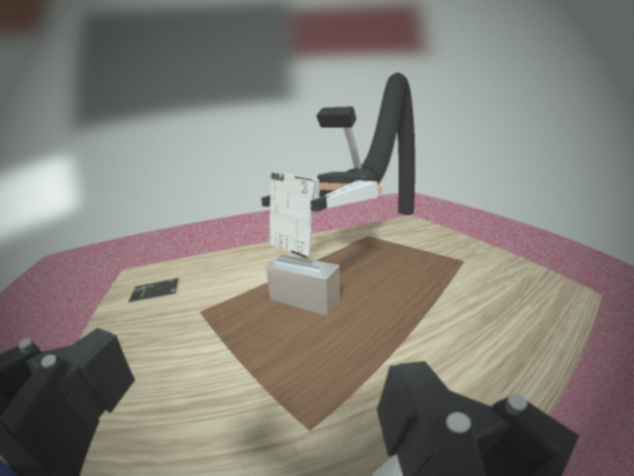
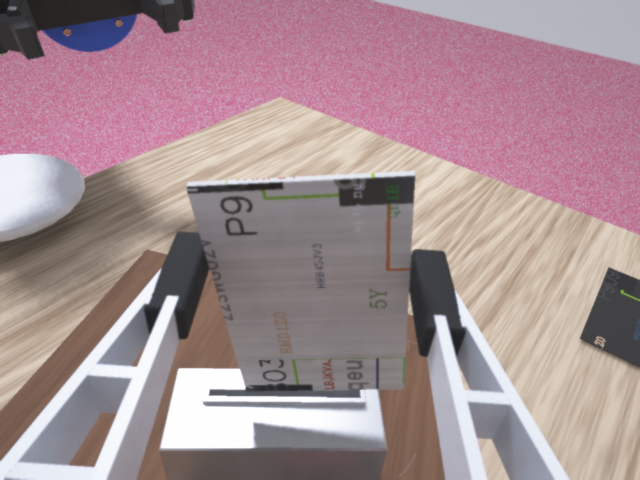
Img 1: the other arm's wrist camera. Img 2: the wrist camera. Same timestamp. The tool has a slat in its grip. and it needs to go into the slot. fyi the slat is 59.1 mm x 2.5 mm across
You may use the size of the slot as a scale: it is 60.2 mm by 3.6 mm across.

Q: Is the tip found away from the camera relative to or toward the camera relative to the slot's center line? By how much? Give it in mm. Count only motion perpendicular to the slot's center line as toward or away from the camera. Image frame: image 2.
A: Toward, 4.1 mm

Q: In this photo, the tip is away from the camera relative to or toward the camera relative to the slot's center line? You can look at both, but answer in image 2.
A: Toward

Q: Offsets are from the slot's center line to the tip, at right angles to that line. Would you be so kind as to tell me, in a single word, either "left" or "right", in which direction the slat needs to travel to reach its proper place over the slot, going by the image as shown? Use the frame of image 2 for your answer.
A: left

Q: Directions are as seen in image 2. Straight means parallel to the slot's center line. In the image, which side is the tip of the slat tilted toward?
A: Right

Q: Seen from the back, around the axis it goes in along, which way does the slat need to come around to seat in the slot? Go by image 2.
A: Counterclockwise

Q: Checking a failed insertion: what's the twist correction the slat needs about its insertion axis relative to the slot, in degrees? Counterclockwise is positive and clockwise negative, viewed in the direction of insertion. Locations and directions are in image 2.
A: 4°

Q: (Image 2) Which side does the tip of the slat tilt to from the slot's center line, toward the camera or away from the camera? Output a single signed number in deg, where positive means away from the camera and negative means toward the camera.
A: +1
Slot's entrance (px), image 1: [297, 263]
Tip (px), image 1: [288, 251]
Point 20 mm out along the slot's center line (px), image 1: [295, 248]
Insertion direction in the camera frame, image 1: [0.05, 0.94, 0.34]
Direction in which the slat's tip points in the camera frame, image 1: [-0.08, 0.91, 0.40]
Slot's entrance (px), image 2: [285, 393]
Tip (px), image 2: [323, 387]
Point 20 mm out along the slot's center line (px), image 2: [286, 361]
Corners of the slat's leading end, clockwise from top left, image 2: [247, 386], [402, 383], [403, 389], [246, 391]
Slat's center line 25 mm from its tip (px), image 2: [318, 345]
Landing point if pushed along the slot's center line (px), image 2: [321, 405]
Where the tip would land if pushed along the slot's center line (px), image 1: [289, 259]

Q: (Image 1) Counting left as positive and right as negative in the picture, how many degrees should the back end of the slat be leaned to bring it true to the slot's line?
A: 7°

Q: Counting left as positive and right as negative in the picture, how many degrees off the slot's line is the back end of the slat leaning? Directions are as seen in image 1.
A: -7°

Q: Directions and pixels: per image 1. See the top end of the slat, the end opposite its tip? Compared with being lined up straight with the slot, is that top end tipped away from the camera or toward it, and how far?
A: Toward the camera, 4 degrees.

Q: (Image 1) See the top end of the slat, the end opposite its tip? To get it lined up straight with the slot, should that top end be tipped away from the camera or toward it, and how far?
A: Away from the camera, 4 degrees.
